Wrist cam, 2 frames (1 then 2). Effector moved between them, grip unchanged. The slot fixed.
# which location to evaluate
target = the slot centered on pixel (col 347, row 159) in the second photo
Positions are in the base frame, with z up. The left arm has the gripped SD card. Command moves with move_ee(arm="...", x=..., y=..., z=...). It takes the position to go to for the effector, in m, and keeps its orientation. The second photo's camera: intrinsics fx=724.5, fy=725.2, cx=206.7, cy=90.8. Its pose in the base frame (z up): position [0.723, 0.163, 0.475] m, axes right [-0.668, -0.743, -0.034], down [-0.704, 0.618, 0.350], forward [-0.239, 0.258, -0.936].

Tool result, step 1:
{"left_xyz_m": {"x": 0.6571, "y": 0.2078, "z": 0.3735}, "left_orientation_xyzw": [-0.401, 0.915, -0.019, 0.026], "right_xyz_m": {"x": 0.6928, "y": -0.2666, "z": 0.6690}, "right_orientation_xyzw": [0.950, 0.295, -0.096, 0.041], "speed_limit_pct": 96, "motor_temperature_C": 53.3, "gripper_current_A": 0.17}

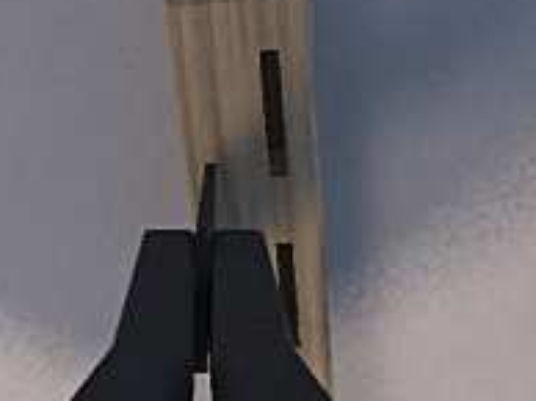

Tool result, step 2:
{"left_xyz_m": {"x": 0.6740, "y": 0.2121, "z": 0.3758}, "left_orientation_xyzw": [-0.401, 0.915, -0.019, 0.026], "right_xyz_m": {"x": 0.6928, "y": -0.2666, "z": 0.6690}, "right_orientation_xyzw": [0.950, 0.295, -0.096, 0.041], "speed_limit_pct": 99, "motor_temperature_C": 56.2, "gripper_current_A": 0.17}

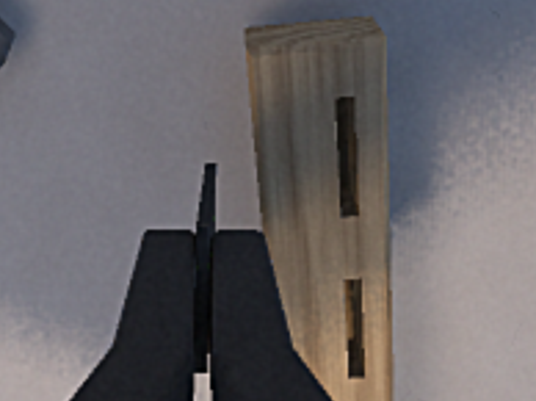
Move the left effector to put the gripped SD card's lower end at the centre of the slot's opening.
move_ee(arm="left", x=0.6653, y=0.1845, z=0.3714)
